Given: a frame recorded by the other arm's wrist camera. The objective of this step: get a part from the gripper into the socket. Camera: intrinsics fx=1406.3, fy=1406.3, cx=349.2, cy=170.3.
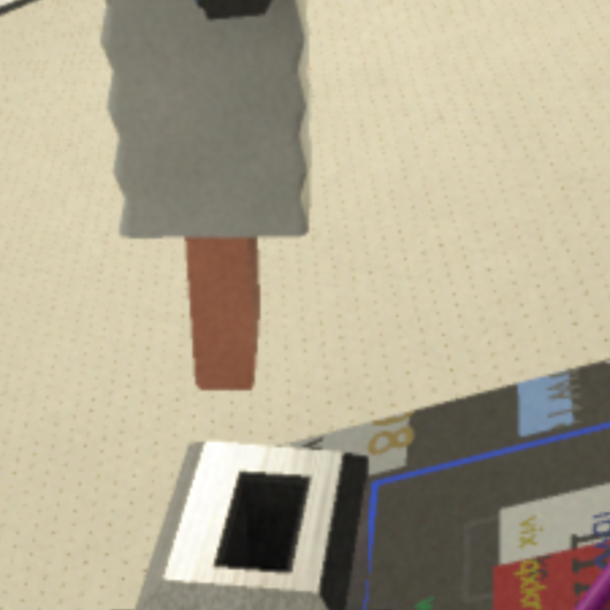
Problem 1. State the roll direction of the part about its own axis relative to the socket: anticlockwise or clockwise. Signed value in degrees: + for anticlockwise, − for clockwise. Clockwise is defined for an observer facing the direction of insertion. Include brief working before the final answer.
Across its leading end, its midline runs from [204, 357] to [254, 357]
Matched to the socket, that would run from [205, 355] to [254, 358]
So it's rolled about 7° anticlockwise
So: 7
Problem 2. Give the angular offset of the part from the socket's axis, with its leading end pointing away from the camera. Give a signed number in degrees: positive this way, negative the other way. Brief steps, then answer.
If it were straight, the part would be seen about 54° from end-on
It's seen about 53° from end-on
Its back end leans 54 - 53 = 1° nearer to the camera, so its leading end points further from the camera
So: 1
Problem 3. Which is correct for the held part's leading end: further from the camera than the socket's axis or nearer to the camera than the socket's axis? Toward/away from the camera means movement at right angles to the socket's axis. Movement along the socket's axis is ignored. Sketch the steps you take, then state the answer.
Leading end at [229, 357], socket at [264, 519]
Gap along the axis ≈ 15.3 mm
Pushed straight in, it lands at [236, 485]
Its miss has a component of 35.6 px further from the camera
Scale that way ≈ 7.18 px/mm
Offset = 35.6 / 7.18 = 5.0 mm
So: further
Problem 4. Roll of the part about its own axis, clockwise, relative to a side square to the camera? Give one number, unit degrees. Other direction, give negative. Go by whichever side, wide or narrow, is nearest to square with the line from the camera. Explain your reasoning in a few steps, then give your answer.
Across its leading end, its midline runs from [204, 357] to [254, 357]
Square to the camera, that would run from [204, 358] to [254, 355]
So it's rolled about 6° clockwise
So: 6
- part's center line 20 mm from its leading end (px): [219, 167]
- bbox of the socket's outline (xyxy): [220, 475, 304, 568]
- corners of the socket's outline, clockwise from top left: [244, 475], [304, 479], [285, 568], [220, 562]
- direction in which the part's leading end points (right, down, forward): [0.00, 0.87, 0.49]
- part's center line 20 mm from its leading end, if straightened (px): [220, 165]
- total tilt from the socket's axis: 1 deg
